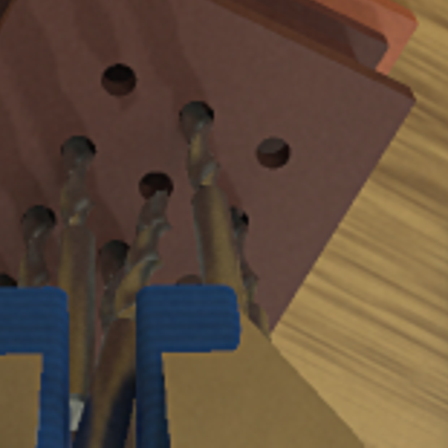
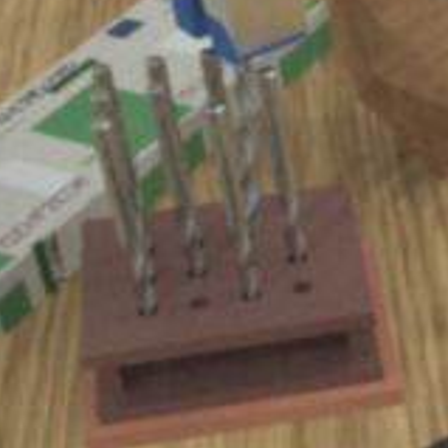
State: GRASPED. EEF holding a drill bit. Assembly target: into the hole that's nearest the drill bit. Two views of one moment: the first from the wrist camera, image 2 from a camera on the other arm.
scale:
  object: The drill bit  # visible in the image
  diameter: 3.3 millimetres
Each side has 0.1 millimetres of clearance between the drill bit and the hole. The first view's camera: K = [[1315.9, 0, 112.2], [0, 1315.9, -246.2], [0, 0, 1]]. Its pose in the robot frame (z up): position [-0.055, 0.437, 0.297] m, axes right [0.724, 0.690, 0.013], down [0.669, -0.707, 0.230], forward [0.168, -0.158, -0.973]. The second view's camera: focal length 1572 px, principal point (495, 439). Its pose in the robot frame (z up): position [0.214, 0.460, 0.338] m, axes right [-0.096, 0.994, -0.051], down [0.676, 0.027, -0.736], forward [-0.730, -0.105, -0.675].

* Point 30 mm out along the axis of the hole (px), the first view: (173, 399)
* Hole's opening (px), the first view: (155, 187)
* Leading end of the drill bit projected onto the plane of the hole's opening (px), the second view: (258, 260)
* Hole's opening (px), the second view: (247, 265)
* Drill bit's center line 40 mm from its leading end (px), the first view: (101, 433)
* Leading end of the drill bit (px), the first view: (159, 205)
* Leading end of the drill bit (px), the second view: (252, 228)
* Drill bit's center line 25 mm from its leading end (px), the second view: (243, 84)
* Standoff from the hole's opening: 7 mm
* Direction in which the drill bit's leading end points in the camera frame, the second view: [-0.02, 0.87, 0.48]
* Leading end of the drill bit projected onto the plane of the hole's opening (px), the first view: (156, 167)
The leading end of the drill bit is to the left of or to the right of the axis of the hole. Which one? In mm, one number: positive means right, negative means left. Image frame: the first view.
0
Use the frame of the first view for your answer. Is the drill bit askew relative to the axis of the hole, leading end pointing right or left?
Right
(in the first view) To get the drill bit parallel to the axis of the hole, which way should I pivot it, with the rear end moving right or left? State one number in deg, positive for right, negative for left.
7.1
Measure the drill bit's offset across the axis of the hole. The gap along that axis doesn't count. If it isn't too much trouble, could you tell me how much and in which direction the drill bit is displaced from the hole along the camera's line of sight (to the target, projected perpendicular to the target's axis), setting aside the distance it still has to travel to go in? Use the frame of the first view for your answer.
2 mm toward the camera
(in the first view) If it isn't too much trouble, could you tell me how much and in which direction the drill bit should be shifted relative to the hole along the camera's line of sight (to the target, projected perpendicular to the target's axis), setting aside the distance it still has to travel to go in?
2 mm away from the camera
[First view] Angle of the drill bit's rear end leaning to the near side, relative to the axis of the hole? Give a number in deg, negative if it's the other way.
12.3
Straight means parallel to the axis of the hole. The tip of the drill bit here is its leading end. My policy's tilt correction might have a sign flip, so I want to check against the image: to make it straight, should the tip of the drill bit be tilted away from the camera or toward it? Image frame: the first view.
The tip should be tilted toward the camera.
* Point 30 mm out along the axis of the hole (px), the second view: (217, 113)
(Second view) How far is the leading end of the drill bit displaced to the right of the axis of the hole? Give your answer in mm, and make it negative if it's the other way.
2
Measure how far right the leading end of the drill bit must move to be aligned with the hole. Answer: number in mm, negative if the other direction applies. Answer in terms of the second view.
-2
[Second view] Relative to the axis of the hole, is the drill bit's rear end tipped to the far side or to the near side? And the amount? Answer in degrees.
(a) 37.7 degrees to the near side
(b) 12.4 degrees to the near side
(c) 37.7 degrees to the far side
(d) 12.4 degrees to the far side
d
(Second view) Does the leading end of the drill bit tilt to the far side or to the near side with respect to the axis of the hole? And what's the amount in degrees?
Near side, 12.4 degrees
